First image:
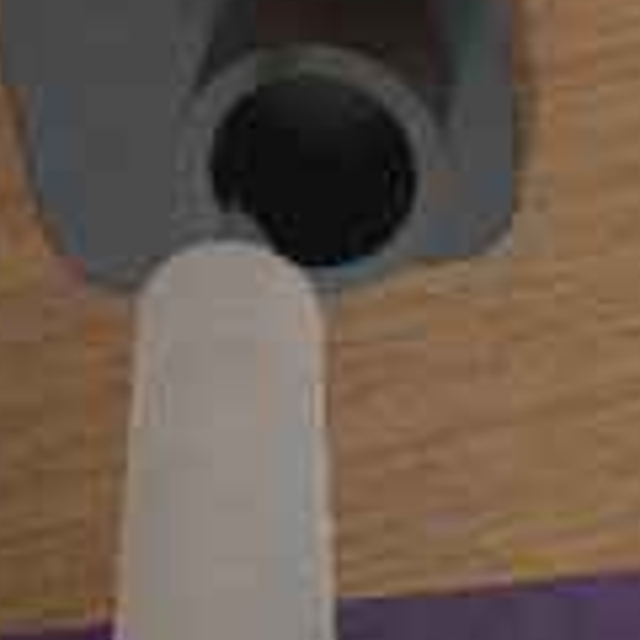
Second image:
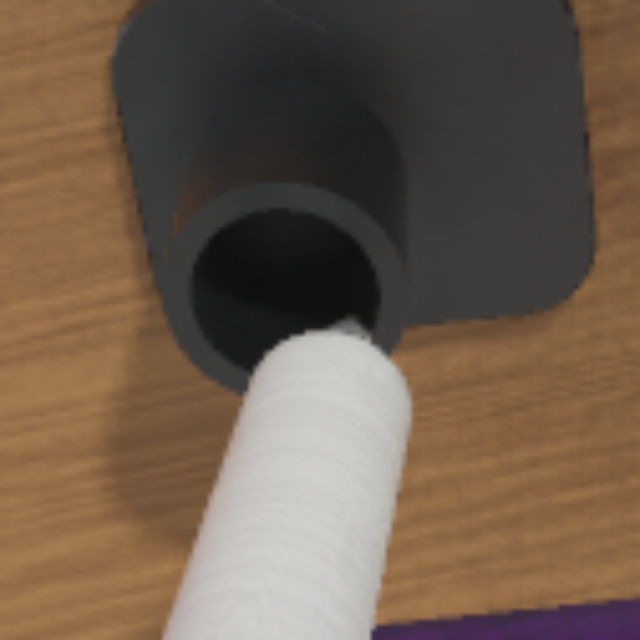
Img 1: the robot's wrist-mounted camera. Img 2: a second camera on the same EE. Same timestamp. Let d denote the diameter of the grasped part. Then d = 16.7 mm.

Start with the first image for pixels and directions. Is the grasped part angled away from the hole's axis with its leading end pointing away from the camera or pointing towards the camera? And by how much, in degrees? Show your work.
If it were straight, the grasped part would be seen about 24° from end-on
It's seen about 28° from end-on
Its tail end leans 28 - 24 = 4° away from the camera, so its leading end points towards the camera
Answer: towards, 4°
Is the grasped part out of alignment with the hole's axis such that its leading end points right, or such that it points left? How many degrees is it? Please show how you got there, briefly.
Leading end at (232, 205)
50 mm back along its center line: (228, 481)
If it were straight, that would be at (178, 444)
The difference has a component of 56.1 px right
At about 12.18 px/mm, that's 56.1 / 12.18 = 4.6 mm
Its tail end leans asin(4.6 / 50) = 5° that way, so its leading end points left
Answer: left, 5°
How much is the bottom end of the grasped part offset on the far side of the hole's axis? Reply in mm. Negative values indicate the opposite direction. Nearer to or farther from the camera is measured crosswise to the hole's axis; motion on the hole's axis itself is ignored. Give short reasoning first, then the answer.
The first image: leading end at (232, 205), hole at (313, 173)
The second image: leading end at (352, 322), hole at (285, 296)
Let g be the gap along the axis, d the offset away from the first image's camera, and s the offset to the right in the first image
s ≈ -7.3 mm
In the first image it looks 4.7 mm out along the axis: 0.39 g + 0.92 d + 0.03 s = 4.7
In the second image it looks 1.9 mm out along the axis: 0.44 g - 0.89 d - 0.1 s = 1.9
Solving: g = 7.3 mm, d = 2.3 mm
Answer: 2.3
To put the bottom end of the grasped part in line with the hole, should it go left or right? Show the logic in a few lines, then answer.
Leading end at (232, 205), hole at (313, 173)
Gap along the axis ≈ 7.3 mm
Pushed straight in, it lands at (239, 176)
Its miss has a component of 72.7 px left
Scale that way ≈ 9.92 px/mm
Offset = 72.7 / 9.92 = 7.3 mm
Answer: right
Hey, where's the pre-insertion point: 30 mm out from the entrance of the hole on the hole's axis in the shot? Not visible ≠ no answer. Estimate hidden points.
(293, 299)
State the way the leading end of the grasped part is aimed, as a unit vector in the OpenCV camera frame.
[-0.16, -0.62, 0.76]
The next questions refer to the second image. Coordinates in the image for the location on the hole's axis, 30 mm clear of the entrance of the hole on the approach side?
(272, 425)
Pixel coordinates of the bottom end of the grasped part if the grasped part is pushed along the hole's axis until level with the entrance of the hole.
(353, 293)
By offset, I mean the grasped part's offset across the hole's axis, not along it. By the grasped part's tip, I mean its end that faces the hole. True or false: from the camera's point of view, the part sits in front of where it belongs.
True
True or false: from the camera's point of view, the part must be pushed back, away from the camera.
True
